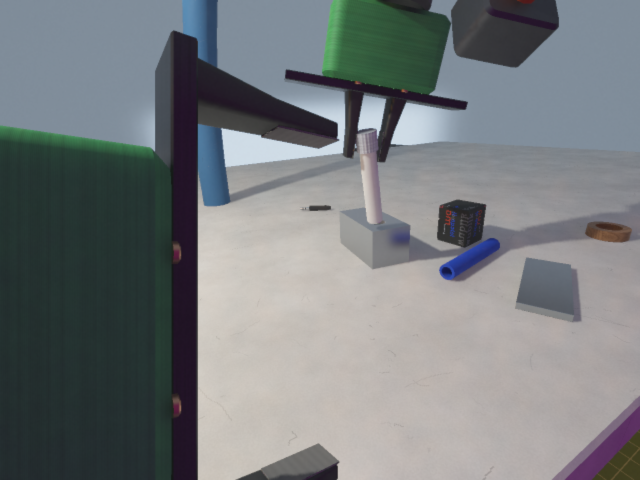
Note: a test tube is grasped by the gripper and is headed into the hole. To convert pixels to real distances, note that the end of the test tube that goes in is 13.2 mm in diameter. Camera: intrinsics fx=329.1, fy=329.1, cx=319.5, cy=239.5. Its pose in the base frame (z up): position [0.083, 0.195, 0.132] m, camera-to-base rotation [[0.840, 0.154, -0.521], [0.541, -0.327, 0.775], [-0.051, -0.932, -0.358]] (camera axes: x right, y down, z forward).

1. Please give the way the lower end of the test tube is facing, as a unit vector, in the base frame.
[0.02, 0.20, -0.98]
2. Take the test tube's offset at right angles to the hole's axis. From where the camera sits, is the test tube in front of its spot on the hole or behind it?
in front
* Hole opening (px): [377, 221]
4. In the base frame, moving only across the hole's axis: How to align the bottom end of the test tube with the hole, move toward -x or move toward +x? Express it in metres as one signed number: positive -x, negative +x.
+0.0069
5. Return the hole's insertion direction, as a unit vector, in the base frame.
[0.00, 0.00, -1.00]
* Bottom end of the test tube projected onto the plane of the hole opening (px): [374, 229]
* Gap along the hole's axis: 0.0079 m
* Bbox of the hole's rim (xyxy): [368, 219, 385, 224]
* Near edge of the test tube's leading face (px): [375, 224]
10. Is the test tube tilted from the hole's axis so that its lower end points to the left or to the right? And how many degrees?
Right, 6°
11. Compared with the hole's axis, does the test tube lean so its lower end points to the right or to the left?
Right
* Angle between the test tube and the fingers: 21°
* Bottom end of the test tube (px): [375, 220]
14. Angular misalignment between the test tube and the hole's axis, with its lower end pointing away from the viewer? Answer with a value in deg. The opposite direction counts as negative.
+10
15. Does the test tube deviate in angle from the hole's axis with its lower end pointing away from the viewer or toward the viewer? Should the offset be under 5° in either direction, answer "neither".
Away
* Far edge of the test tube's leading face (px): [374, 217]
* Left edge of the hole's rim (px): [368, 221]
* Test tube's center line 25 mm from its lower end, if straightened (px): [375, 192]
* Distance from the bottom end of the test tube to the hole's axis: 0.0217 m
